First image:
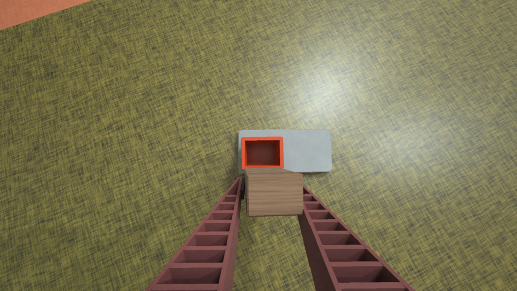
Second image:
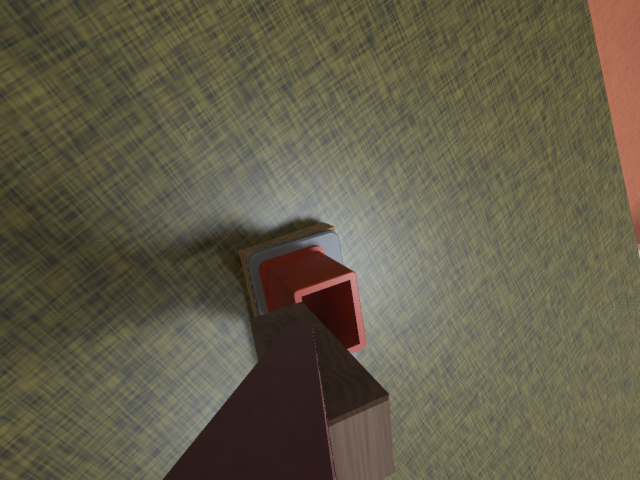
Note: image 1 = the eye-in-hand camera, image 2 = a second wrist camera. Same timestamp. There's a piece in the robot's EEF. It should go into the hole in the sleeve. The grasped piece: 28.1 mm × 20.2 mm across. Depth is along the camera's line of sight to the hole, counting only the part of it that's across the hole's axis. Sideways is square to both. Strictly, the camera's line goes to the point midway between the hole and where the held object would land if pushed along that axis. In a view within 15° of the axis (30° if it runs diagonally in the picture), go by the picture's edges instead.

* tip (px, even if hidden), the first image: (262, 180)
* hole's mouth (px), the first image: (262, 153)
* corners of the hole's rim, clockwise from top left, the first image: (244, 140), (279, 140), (280, 165), (245, 166)
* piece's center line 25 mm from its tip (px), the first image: (266, 184)
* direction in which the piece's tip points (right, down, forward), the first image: [-0.09, 0.06, 0.99]
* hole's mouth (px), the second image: (332, 321)
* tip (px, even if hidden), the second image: (281, 341)
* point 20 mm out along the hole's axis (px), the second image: (357, 342)
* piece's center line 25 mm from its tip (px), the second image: (308, 378)
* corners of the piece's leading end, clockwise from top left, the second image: (251, 319), (298, 303), (307, 361), (263, 378)
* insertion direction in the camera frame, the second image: [-0.42, -0.23, 0.88]
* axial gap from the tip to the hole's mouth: 1.3 mm
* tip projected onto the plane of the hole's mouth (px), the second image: (279, 339)
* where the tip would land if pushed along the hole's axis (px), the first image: (262, 180)

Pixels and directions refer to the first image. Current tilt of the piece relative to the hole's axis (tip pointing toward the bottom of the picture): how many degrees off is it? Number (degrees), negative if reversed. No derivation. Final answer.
0

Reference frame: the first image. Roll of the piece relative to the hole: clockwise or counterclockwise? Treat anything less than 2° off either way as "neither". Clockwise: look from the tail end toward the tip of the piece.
neither

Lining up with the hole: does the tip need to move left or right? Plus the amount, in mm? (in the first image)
0.1 mm right

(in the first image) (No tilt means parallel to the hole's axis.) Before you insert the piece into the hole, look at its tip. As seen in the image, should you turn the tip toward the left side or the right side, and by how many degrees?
The right side, 5 degrees

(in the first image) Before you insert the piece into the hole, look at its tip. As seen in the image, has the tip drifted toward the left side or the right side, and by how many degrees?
The left side, 5 degrees

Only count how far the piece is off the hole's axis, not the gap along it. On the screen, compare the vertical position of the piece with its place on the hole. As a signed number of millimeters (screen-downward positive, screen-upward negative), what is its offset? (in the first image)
+22.0 mm

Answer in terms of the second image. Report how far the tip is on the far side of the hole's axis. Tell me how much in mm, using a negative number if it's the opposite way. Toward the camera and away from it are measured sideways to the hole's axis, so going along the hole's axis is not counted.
-11.3

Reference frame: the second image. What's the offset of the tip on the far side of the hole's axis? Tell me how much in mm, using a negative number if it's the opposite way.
-11.3

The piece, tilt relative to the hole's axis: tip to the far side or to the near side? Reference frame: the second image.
near side

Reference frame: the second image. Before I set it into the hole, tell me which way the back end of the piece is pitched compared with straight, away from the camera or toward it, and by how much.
Away from the camera by 4°
